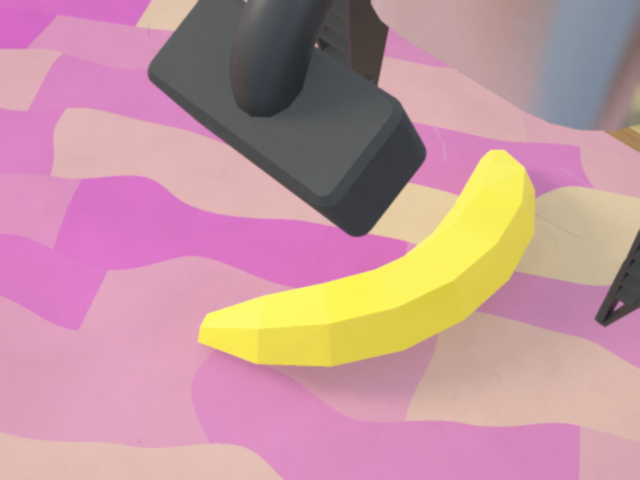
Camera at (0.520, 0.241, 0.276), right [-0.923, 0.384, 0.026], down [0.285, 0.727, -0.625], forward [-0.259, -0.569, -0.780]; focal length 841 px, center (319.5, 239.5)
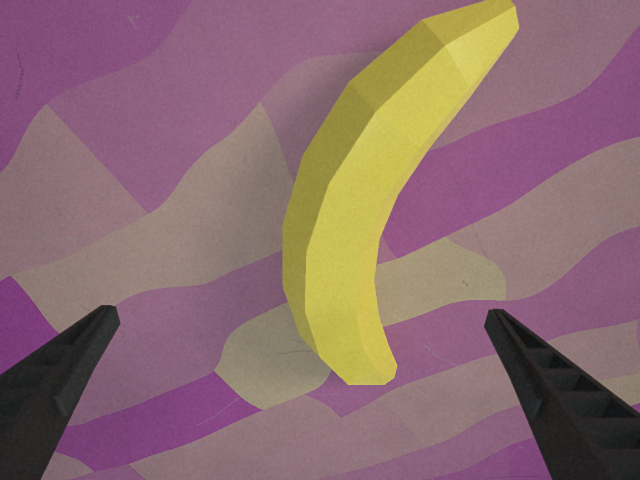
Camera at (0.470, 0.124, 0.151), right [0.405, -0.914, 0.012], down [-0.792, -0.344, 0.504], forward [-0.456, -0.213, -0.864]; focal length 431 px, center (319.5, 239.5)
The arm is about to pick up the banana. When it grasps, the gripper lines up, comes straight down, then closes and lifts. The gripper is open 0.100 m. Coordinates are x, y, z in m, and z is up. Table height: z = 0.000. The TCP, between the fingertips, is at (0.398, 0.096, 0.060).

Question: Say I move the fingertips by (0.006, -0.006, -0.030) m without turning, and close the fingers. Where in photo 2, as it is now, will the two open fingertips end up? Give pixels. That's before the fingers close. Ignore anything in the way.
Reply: (175, 247) and (480, 251)

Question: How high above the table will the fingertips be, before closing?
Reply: 0.031 m

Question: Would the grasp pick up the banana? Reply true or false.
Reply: false

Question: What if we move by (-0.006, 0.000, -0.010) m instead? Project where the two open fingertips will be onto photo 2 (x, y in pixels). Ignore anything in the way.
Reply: (128, 306) and (463, 309)

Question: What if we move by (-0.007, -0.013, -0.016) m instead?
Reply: (177, 311) and (490, 314)

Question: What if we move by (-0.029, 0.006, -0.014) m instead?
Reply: (99, 343) and (404, 345)

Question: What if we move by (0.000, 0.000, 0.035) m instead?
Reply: (50, 428) and (544, 430)
